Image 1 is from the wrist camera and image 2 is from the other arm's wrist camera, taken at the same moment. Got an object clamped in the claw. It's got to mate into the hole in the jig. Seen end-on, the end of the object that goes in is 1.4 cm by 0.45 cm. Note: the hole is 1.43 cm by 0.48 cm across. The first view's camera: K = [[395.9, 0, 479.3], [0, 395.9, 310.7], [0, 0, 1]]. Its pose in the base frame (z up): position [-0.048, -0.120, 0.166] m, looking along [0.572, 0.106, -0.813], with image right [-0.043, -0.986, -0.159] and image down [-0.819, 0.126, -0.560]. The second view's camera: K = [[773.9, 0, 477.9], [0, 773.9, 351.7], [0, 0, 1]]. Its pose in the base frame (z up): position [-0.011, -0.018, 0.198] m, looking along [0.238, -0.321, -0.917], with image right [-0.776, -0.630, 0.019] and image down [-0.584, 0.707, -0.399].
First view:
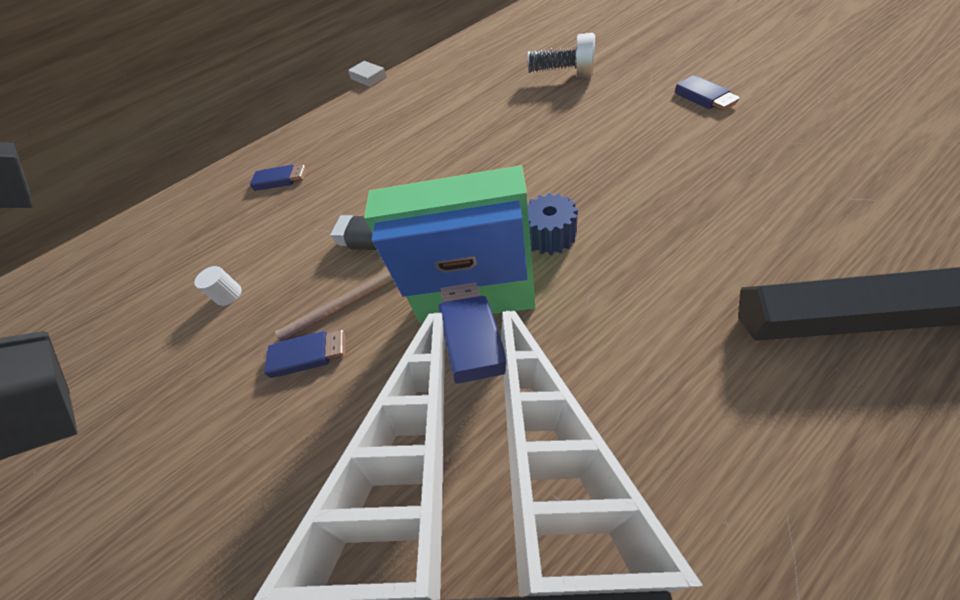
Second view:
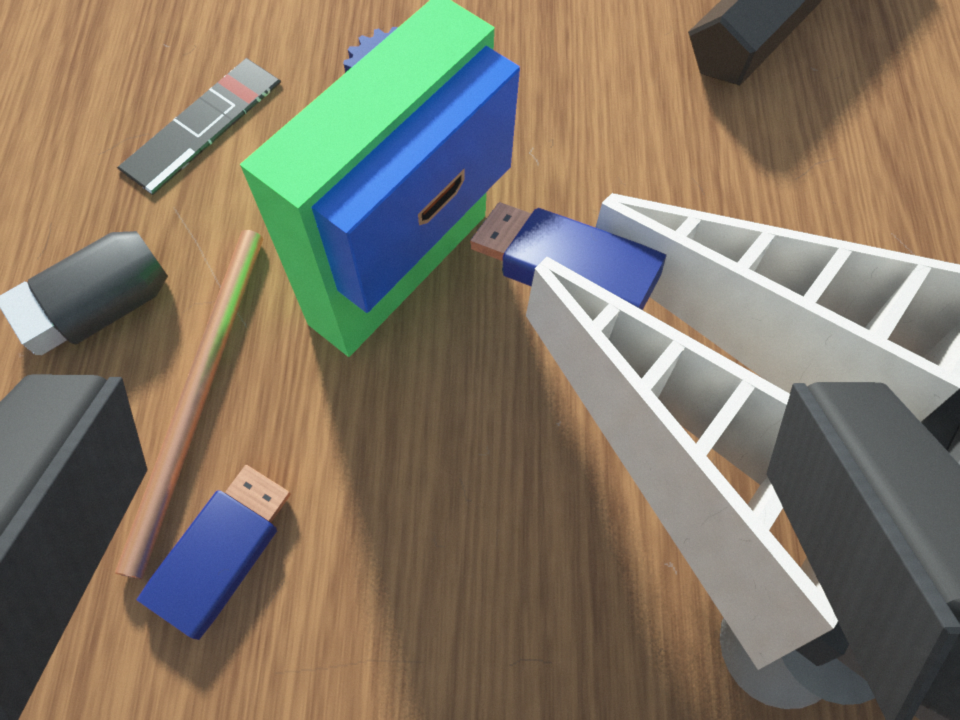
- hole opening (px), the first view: (456, 265)
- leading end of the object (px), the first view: (458, 289)
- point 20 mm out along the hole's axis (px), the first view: (456, 304)
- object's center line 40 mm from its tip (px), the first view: (480, 371)
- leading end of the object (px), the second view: (484, 227)
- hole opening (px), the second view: (441, 199)
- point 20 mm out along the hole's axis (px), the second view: (508, 246)
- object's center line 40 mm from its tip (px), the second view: (647, 288)
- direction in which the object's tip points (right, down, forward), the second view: [-0.88, -0.37, 0.29]
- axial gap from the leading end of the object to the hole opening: 12 mm
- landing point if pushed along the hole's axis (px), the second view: (443, 198)
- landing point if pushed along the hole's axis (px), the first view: (458, 265)
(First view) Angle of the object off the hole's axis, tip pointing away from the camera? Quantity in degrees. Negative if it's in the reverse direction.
9.8
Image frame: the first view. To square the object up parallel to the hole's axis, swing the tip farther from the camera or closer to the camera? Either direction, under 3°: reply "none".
closer
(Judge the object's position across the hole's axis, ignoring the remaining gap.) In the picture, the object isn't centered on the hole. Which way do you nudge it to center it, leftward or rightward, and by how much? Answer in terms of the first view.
Leftward, 1 mm
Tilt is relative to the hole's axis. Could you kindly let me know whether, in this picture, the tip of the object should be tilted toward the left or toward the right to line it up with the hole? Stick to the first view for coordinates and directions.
The tip should be tilted toward the right.
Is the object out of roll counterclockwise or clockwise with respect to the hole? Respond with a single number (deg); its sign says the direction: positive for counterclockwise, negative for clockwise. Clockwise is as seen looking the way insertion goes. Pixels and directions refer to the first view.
-9.2
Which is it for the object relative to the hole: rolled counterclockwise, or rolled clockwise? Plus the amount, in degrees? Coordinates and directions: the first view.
clockwise, 9.2°
